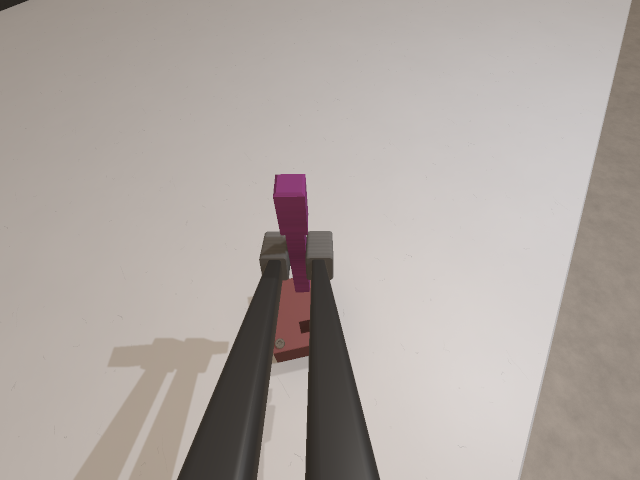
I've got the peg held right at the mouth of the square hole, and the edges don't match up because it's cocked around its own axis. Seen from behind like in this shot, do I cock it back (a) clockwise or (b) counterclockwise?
b
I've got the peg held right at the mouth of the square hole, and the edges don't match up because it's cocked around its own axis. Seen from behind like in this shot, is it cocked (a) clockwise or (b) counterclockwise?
a
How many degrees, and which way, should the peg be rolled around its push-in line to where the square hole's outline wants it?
13° counterclockwise.
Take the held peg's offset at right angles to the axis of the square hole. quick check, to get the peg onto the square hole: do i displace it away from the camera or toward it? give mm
away from the camera, 1.3 mm
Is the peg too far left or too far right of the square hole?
right
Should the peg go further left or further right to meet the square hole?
left
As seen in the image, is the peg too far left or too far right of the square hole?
Too far right
